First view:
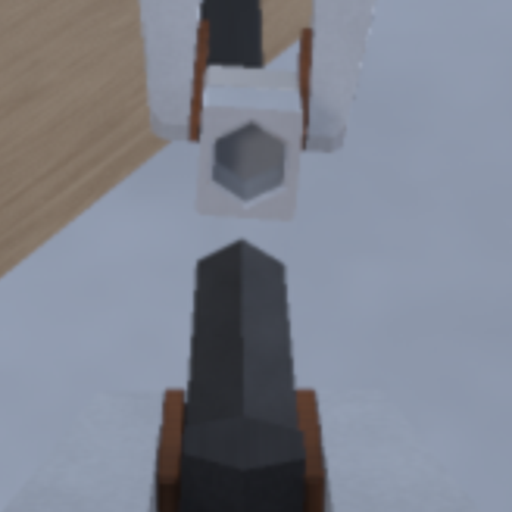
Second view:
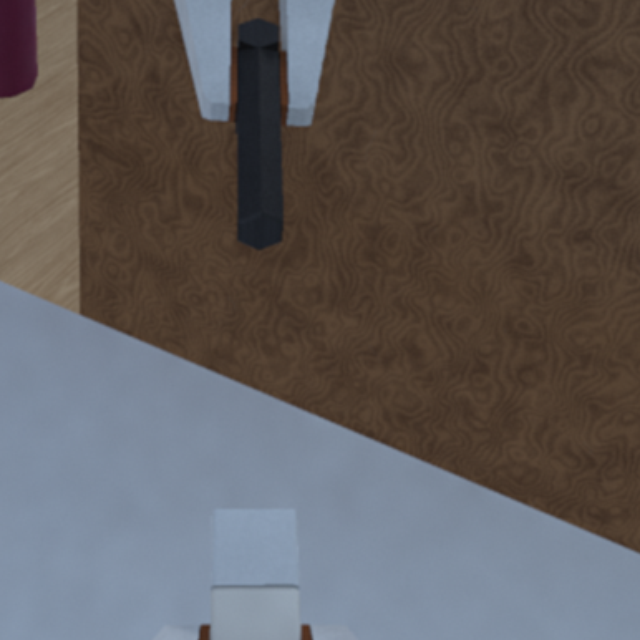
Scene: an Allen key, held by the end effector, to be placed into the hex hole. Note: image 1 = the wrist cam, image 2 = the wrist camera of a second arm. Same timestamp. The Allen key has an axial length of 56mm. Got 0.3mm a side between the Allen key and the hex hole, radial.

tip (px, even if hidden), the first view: (239, 284)
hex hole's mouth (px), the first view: (249, 163)
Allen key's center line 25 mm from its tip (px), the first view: (240, 376)
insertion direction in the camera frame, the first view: [0.03, -0.29, 0.96]
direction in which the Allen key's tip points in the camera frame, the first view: [0.03, -0.29, 0.96]
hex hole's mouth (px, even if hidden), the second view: (254, 532)
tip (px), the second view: (260, 233)
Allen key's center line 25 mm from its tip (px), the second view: (258, 139)
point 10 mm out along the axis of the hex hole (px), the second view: (253, 477)
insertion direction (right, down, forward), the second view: [0.01, 0.88, -0.48]
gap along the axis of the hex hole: 60.5 mm
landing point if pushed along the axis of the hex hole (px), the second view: (264, 522)
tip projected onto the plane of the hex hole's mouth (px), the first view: (238, 139)
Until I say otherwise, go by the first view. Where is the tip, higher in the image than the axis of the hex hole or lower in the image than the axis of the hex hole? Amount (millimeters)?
3.1 mm higher
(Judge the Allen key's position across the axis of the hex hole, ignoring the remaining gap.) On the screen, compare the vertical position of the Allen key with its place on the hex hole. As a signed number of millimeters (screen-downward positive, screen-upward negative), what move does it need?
+3.1 mm
